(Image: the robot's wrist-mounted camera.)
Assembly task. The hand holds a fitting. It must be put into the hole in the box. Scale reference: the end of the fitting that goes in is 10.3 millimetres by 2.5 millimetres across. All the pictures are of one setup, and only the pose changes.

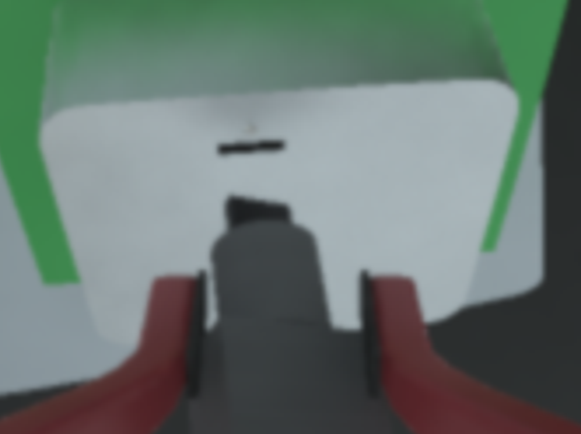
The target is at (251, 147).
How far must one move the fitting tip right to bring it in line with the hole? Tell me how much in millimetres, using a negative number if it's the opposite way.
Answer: -0.1
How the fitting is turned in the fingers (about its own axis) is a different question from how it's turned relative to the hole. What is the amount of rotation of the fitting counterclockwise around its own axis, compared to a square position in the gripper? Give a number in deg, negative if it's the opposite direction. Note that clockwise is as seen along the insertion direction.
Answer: -25.1
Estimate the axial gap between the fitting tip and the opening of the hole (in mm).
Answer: 11.2

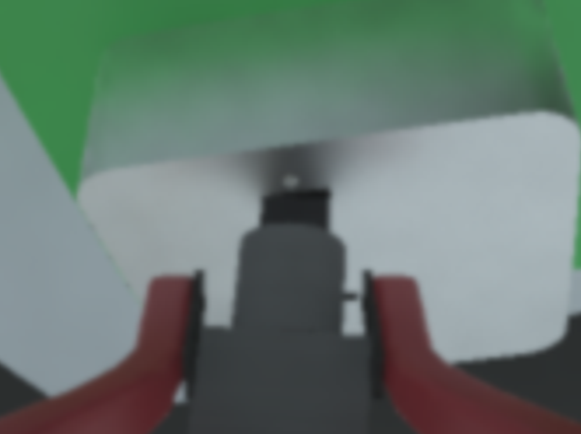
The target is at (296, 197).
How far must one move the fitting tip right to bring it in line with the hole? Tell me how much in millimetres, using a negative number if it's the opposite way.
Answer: 0.0
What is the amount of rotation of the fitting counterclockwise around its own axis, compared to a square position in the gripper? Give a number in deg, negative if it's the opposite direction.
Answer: 0.1
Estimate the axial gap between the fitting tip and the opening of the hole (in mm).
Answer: 0.6

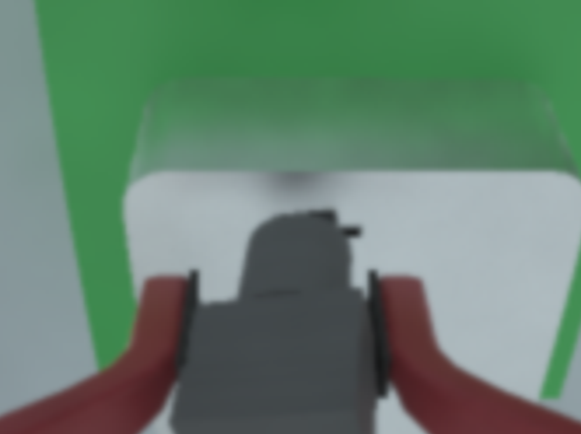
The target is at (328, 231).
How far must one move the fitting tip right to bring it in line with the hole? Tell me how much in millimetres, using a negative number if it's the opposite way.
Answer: 3.6
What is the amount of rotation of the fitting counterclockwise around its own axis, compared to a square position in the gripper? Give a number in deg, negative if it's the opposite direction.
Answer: 13.3
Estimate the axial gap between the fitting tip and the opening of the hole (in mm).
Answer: 4.5

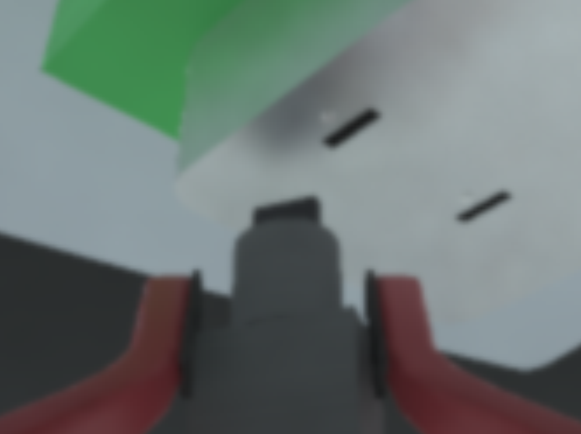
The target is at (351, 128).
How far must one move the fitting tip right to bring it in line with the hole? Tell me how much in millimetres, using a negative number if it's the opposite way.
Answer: 9.3
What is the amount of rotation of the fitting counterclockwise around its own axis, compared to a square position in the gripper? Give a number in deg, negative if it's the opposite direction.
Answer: 18.8
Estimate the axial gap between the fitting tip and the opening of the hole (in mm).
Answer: 6.0

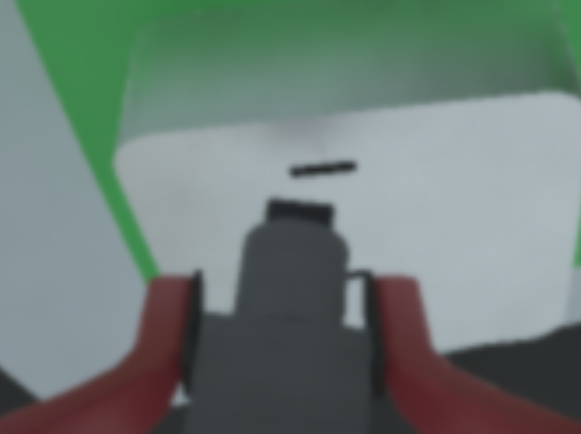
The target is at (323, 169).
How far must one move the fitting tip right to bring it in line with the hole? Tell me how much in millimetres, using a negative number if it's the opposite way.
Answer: 3.5
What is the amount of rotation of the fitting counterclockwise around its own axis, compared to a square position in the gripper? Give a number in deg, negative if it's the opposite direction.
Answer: -2.5
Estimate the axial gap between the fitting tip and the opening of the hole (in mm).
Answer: 8.7
